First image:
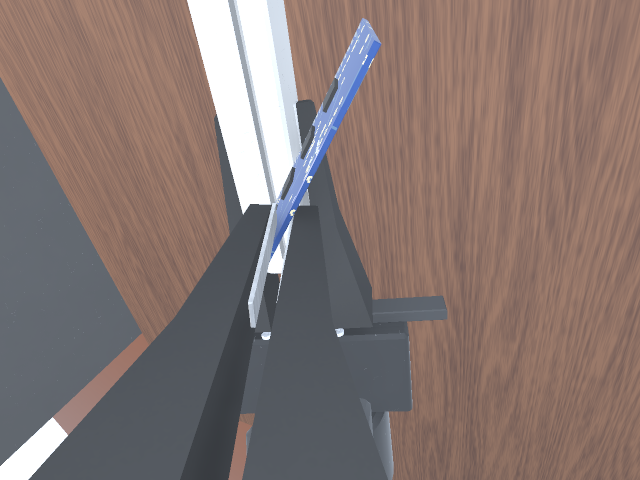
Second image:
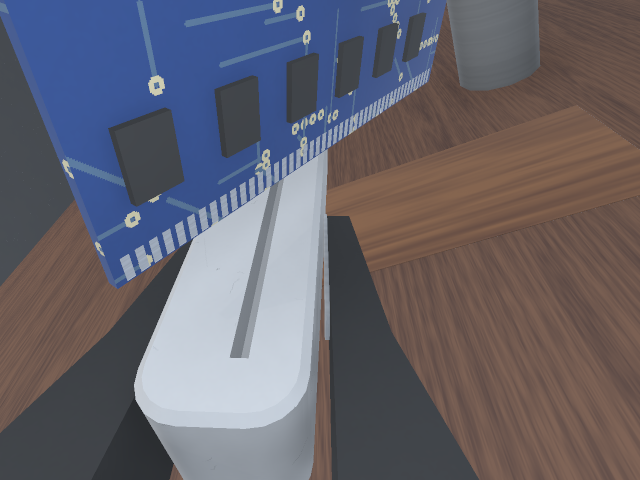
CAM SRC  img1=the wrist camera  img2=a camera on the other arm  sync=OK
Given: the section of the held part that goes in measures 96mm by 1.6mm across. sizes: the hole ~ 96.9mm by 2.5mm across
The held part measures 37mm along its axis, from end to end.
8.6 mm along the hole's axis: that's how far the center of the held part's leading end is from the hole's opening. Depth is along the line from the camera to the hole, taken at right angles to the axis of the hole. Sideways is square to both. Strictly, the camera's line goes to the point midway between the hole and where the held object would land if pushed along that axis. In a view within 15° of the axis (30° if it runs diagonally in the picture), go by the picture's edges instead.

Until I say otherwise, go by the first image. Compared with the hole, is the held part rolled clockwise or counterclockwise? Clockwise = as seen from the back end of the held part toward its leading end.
clockwise
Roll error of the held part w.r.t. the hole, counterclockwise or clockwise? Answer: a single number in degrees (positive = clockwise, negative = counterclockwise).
32
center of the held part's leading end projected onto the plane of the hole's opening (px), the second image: [330, 181]
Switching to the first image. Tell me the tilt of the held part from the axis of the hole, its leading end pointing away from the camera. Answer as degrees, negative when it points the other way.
2
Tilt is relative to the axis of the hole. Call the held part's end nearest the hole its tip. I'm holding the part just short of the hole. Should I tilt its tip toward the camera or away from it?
Toward the camera.
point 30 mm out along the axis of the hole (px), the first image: [240, 188]
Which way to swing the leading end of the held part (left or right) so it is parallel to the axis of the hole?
right
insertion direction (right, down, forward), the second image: [0.01, 0.76, 0.65]
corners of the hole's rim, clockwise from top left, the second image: [293, 89], [301, 89], [250, 347], [232, 347]
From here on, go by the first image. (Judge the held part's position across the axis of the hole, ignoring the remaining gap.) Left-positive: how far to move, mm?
12.3 mm
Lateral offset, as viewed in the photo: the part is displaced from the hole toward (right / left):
Right
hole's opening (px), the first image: [262, 146]
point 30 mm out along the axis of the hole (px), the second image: [268, 15]
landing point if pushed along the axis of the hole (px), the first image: [296, 158]
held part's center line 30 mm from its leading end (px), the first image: [284, 218]
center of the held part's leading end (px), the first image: [293, 169]
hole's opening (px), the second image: [280, 167]
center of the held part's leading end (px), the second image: [331, 143]
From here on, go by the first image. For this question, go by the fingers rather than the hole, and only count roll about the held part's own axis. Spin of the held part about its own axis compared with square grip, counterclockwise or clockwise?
clockwise
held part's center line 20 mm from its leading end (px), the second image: [339, 33]
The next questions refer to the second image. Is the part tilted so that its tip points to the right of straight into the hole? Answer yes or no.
no
